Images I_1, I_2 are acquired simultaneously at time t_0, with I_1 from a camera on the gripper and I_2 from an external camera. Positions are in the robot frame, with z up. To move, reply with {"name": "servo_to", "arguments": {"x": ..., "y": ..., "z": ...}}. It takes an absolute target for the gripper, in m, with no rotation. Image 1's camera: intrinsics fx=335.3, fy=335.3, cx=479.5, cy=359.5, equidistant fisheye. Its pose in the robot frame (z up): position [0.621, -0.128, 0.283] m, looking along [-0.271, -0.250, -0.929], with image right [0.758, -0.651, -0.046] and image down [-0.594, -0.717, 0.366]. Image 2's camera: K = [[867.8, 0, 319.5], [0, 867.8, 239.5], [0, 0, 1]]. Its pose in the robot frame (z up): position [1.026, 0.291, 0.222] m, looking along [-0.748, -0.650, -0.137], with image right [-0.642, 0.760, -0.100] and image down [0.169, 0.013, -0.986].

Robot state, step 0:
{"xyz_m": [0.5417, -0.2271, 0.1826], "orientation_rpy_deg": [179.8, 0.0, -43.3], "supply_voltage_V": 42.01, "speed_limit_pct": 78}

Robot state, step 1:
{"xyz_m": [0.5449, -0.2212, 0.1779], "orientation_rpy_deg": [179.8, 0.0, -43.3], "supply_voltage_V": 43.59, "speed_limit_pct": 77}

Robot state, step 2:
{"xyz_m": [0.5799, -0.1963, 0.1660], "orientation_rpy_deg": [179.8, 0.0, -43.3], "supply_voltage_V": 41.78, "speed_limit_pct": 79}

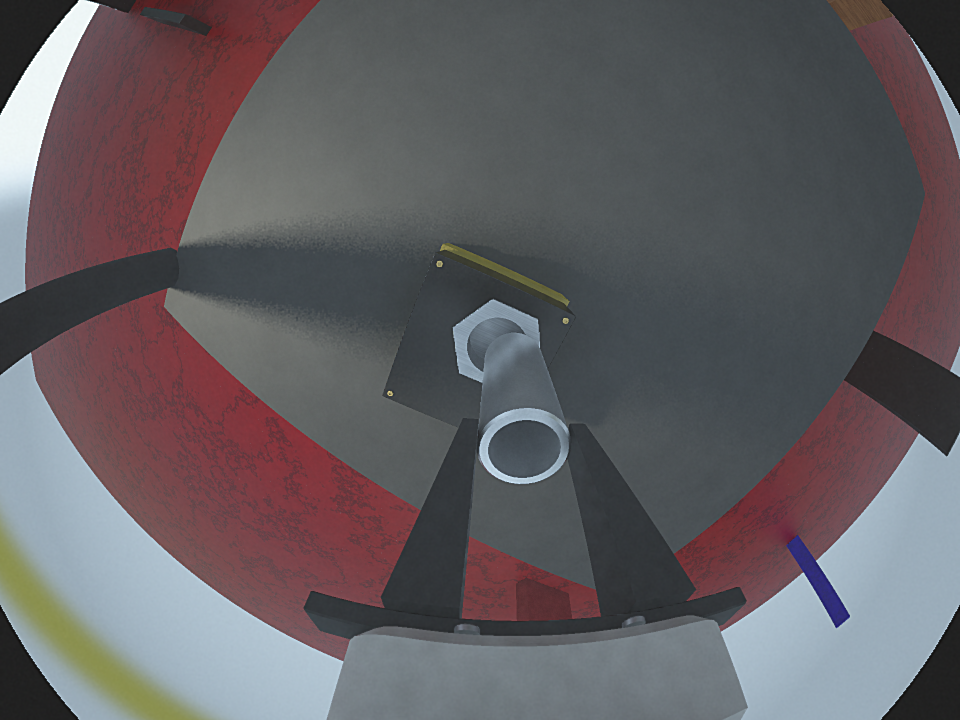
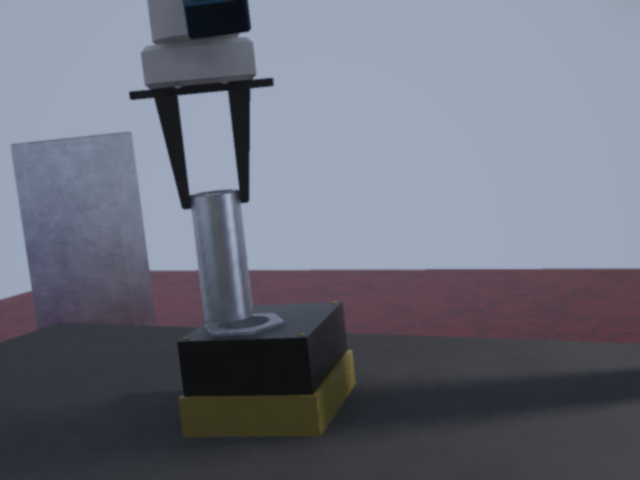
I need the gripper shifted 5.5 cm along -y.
{"name": "servo_to", "arguments": {"x": 0.5799, "y": -0.2513, "z": 0.1660}}
